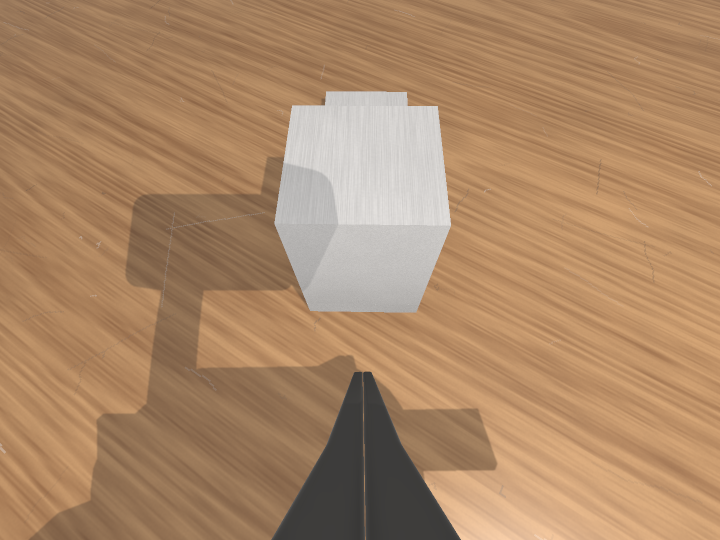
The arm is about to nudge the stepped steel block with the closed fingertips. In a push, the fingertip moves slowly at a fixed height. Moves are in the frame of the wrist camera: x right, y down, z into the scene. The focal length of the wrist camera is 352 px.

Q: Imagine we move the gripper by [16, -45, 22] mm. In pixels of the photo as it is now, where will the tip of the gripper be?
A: [401, 255]

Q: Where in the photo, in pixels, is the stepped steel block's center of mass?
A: [364, 205]

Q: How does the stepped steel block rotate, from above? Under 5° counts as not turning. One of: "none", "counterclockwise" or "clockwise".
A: counterclockwise

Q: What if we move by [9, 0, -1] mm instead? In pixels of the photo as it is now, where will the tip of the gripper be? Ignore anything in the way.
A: [387, 382]

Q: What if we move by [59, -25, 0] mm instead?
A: [529, 310]

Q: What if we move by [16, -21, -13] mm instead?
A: [413, 328]

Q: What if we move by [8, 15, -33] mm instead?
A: [395, 480]
